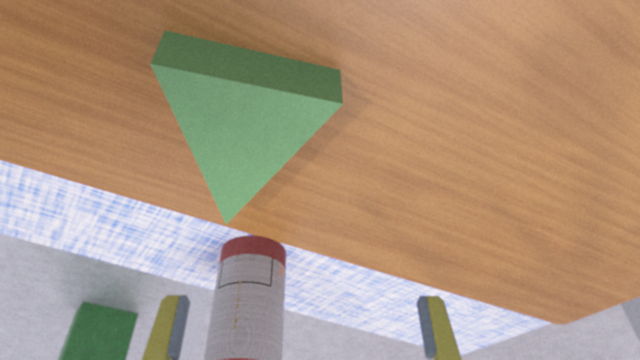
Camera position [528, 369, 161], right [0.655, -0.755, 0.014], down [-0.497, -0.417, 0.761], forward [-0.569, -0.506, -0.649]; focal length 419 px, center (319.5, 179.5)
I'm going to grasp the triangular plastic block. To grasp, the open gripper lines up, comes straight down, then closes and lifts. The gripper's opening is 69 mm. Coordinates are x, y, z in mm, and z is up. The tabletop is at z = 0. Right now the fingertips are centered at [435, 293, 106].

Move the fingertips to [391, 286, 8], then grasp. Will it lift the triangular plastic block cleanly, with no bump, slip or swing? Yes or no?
Yes

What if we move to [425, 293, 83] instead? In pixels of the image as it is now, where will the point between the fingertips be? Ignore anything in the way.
[286, 246]

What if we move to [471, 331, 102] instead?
[271, 175]
